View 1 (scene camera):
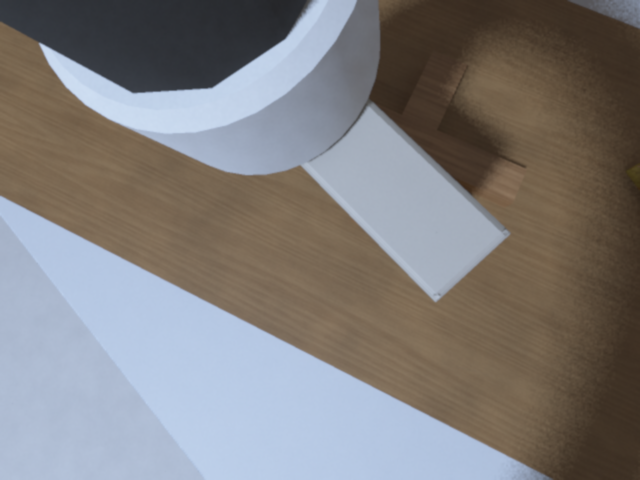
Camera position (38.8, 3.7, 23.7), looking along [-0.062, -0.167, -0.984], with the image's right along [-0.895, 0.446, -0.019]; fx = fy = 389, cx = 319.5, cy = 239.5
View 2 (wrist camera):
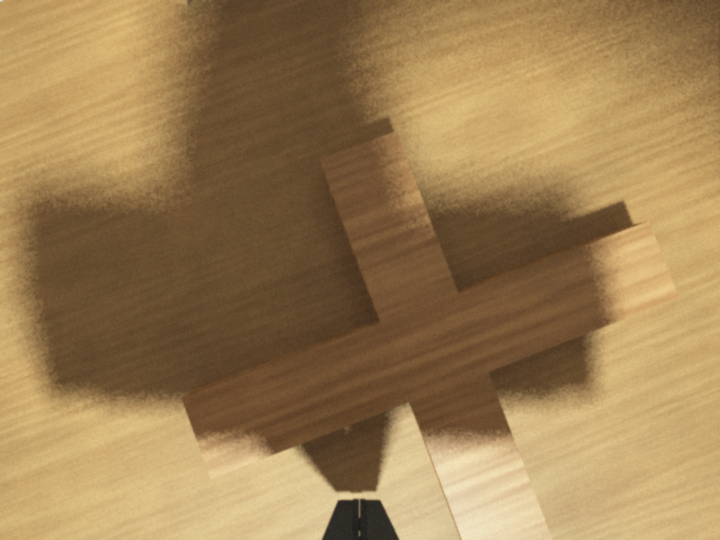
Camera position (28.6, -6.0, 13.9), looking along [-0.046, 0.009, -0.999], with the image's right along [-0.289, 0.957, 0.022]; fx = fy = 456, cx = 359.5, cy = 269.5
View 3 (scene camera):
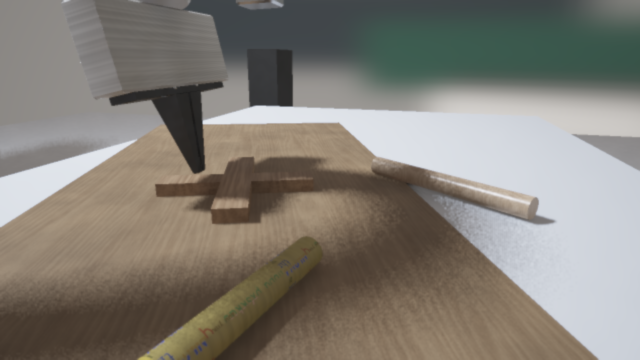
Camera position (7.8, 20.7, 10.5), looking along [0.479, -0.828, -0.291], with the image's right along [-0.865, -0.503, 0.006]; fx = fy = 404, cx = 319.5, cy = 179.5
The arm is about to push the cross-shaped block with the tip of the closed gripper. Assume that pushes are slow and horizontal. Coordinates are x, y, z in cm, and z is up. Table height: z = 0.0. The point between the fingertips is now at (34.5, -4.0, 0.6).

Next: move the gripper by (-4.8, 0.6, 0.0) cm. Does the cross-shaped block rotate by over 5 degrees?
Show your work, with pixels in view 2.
The push goes from (359, 506) to (425, 352).
In view 2, it goes mostly up.
The center of mass is at (431, 344).
The push's line passes through the center of mass.
Pushing up, through the center of mass, slides it with almost no turn.
Answer: No.

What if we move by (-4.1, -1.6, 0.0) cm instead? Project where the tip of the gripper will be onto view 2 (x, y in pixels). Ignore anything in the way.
(345, 351)
